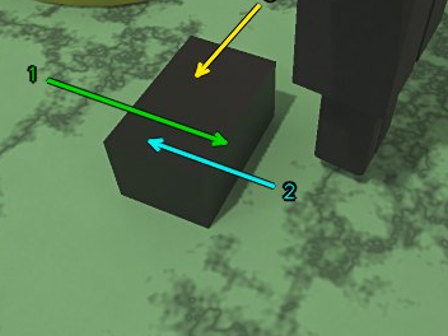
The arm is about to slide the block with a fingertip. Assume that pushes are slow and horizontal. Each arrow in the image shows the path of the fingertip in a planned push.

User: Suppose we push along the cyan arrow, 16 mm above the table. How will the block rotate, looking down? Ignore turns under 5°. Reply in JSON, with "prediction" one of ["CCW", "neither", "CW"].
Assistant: {"prediction": "CW"}
